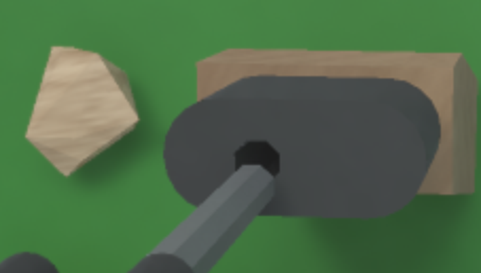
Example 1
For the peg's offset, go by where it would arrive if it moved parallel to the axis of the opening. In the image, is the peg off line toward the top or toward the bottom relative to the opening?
Toward the bottom
